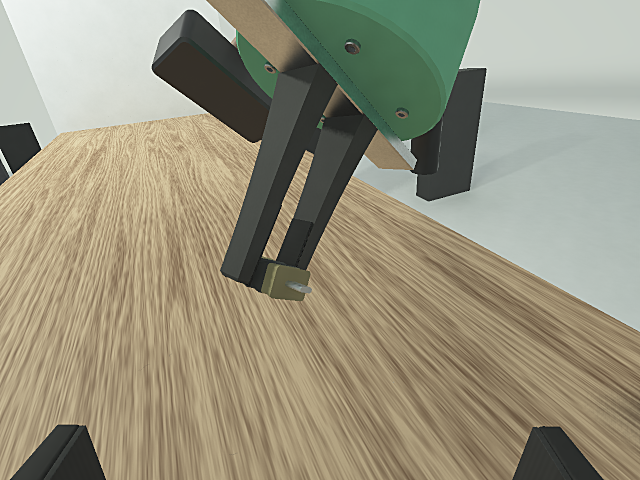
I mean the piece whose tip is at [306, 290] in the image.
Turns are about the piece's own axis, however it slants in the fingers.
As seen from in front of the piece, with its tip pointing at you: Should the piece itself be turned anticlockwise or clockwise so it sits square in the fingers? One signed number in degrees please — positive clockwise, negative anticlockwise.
+8
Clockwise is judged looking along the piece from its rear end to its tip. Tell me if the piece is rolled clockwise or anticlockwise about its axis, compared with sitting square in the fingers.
Clockwise
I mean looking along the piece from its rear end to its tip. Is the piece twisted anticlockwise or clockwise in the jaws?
Clockwise
